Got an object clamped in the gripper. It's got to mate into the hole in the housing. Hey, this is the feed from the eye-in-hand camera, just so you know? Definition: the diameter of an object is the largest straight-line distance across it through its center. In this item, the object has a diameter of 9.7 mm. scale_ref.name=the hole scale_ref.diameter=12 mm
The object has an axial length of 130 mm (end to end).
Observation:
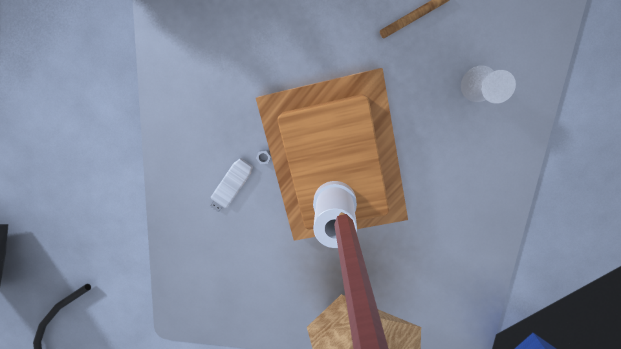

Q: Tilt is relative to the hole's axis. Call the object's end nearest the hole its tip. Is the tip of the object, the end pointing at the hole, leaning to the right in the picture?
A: No
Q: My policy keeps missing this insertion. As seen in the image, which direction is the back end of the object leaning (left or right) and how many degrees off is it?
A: Right, 3.5 degrees
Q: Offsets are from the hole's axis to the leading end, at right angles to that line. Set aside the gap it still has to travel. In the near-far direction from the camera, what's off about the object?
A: It's too near the camera.
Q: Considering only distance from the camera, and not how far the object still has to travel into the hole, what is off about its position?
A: It is too close to the camera
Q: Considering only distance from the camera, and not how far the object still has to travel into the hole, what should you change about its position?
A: Move it farther from the camera
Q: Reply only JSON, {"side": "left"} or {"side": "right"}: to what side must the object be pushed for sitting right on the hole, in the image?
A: {"side": "left"}
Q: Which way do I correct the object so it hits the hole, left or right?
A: left
